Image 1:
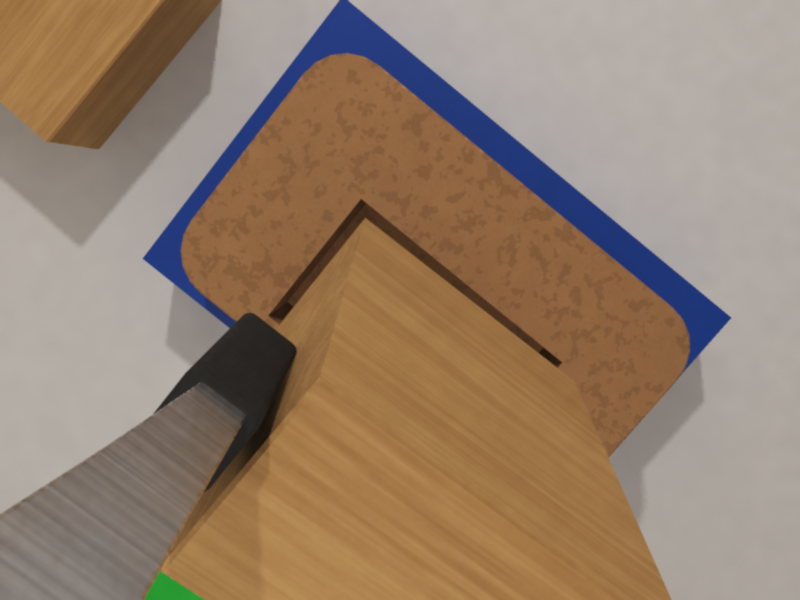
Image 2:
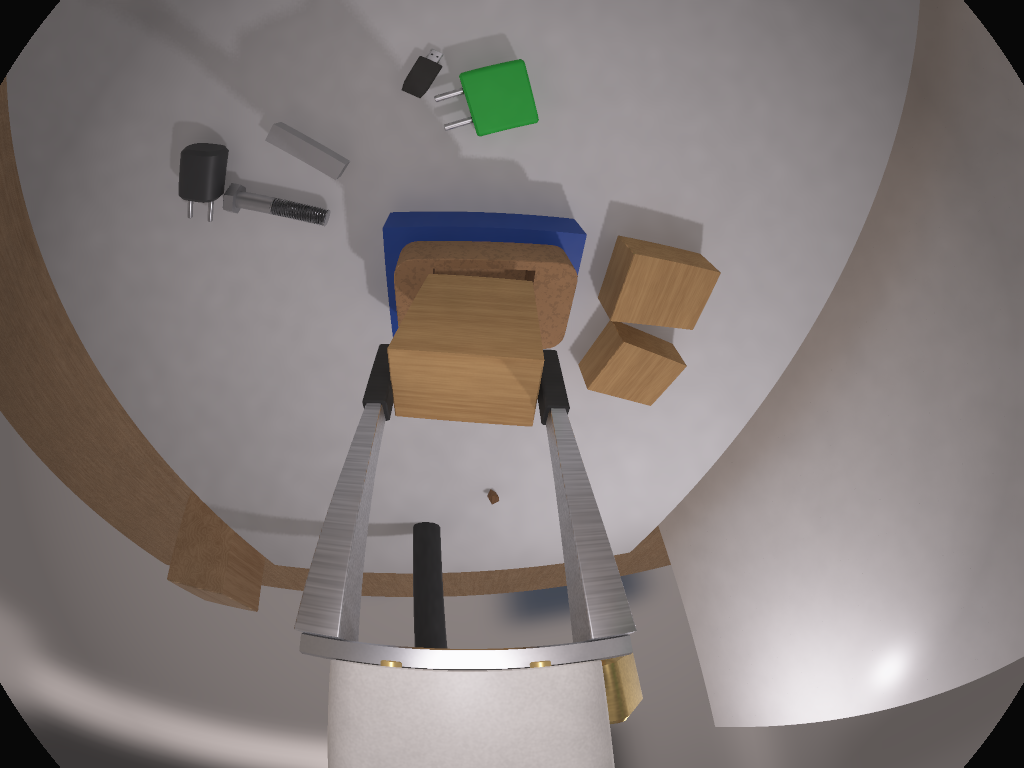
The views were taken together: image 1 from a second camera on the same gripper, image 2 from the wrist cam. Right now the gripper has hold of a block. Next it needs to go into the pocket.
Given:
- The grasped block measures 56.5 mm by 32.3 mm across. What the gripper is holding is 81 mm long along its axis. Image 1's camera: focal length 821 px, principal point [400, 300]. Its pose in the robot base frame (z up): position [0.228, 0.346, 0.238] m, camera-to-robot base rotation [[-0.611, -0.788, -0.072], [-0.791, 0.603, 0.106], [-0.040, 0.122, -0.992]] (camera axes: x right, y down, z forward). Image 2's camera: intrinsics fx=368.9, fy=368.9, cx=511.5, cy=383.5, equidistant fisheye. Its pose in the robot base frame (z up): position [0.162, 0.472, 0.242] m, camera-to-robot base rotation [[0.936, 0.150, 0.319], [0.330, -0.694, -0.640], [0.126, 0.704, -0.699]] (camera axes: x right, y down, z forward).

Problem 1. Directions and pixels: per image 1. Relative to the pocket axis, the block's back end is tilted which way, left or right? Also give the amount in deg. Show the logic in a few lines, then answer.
Leading end at [423, 356]
50 mm back along its center line: [425, 478]
If it were straight, that would be at [419, 419]
The difference has a component of 5.8 px right
At about 6.51 px/mm, that's 5.8 / 6.51 = 0.9 mm
Its back end leans asin(0.9 / 50) = 1° that way, so its leading end points left
Final answer: Right, 1°

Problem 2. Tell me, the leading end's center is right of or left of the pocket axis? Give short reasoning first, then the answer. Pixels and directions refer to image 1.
Leading end at [423, 356], pocket at [414, 339]
Gap along the axis ≈ 10.4 mm
Pushed straight in, it lands at [424, 348]
Its miss has a component of 9.6 px right
Scale that way ≈ 4.44 px/mm
Offset = 9.6 / 4.44 = 2.2 mm
Final answer: Right

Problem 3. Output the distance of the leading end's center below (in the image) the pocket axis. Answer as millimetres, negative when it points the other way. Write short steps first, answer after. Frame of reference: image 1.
Leading end at [423, 356], pocket at [414, 339]
Gap along the axis ≈ 10.4 mm
Pushed straight in, it lands at [424, 348]
Its miss has a component of 9.1 px down in the image
Scale that way ≈ 4.38 px/mm
Offset = 9.1 / 4.38 = 2.1 mm
Final answer: +2.1

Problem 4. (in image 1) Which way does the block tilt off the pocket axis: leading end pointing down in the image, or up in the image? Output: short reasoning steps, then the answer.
Leading end at [423, 356]
50 mm back along its center line: [425, 478]
If it were straight, that would be at [419, 419]
The difference has a component of 61.0 px down in the image
At about 6.32 px/mm, that's 61.0 / 6.32 = 9.7 mm
Its back end leans asin(9.7 / 50) = 11° that way, so its leading end points up in the image
Final answer: Up
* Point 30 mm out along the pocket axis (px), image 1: [411, 365]
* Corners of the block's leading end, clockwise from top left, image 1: [366, 221], [569, 380], [475, 479], [275, 333]
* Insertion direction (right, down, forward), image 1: [0.04, -0.12, 0.99]
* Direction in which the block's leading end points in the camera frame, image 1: [0.02, -0.31, 0.95]
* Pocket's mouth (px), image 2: [482, 294]
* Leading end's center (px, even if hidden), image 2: [478, 303]
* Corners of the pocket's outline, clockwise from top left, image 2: [432, 268], [535, 270], [527, 318], [433, 318]
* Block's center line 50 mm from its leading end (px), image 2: [470, 349]
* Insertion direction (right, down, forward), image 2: [-0.13, -0.70, 0.70]
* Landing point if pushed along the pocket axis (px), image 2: [477, 293]

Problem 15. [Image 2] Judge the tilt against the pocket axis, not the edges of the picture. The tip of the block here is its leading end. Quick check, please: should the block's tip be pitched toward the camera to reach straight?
Yes

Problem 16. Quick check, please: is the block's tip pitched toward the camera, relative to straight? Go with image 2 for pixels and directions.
No

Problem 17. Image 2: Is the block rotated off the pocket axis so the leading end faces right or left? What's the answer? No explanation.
Right

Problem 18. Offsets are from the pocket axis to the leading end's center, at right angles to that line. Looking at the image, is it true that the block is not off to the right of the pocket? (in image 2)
Yes

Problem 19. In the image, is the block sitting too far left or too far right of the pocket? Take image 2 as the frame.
Left
